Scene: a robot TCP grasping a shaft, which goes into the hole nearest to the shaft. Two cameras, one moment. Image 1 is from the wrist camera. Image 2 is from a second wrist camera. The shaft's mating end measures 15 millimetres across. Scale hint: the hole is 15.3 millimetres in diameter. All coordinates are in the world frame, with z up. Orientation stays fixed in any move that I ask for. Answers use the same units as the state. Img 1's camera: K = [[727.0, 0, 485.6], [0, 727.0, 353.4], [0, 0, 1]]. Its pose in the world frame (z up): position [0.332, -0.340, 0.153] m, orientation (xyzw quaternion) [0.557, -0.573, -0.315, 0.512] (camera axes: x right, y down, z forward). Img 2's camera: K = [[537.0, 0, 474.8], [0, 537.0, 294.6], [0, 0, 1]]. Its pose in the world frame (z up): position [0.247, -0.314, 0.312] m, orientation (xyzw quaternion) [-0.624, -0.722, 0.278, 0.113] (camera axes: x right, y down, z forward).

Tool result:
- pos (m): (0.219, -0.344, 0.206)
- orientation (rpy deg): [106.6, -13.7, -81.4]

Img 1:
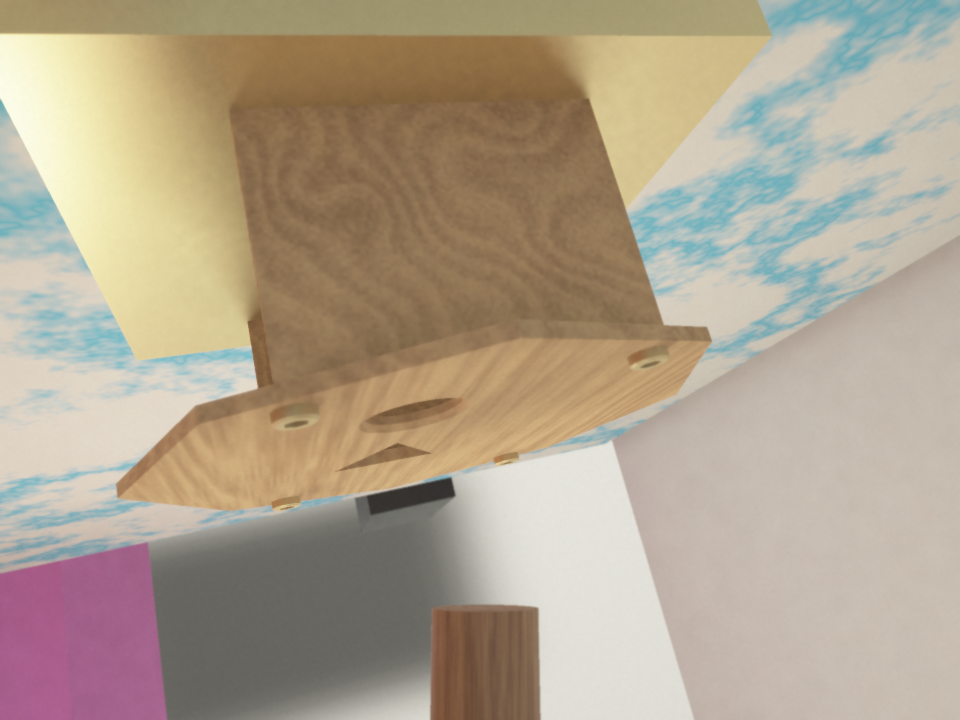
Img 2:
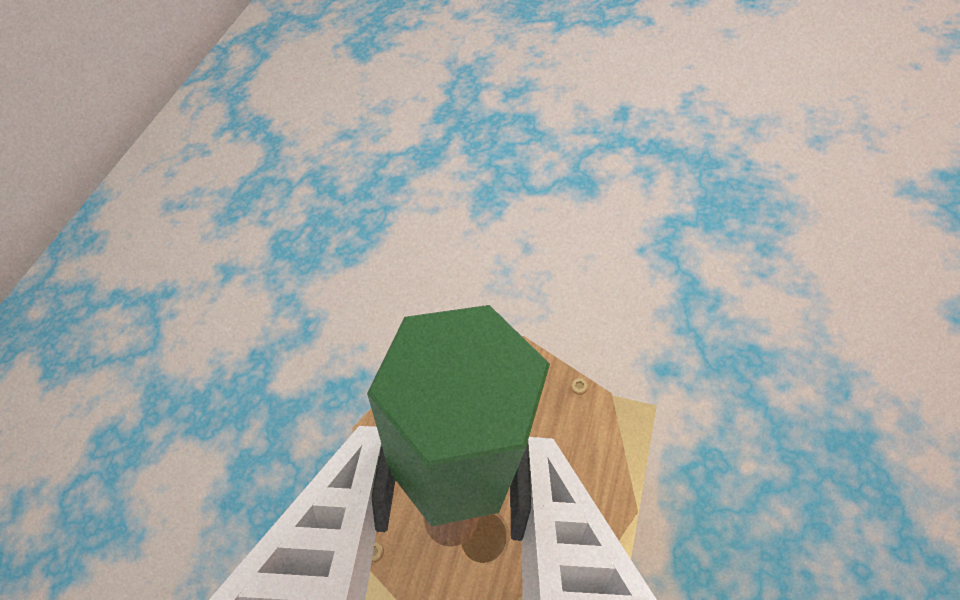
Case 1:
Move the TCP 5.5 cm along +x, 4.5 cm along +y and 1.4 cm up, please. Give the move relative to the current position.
(0.055, 0.045, 0.014)

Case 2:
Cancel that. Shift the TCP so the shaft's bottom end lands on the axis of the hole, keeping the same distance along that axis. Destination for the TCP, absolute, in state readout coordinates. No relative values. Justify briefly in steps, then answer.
Now at (0.219, -0.344, 0.206)
Move by (0.000, 0.004, 0.000)
x: 0.219 + 0.000 = 0.219
y: -0.344 + 0.004 = -0.340
z: 0.206 + 0.000 = 0.206
So: (0.219, -0.340, 0.206)
